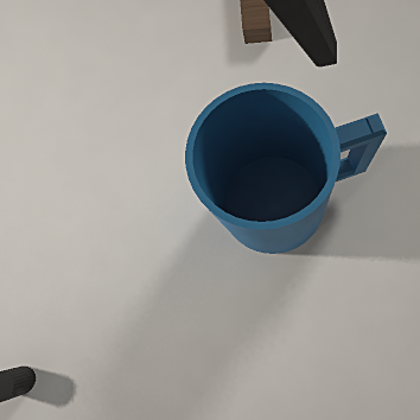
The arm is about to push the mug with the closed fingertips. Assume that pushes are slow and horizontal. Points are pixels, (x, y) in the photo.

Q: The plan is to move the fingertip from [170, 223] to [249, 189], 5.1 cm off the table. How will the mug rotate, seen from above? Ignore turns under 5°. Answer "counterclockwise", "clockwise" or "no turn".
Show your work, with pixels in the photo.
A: In the photo, it goes mostly right.
The center of mass is at [279, 182]. Projected to the push's height, it's at [279, 177].
The push's line passes through the center of mass.
Pushing right, through the center of mass, slides it with almost no turn.
Answer: no turn
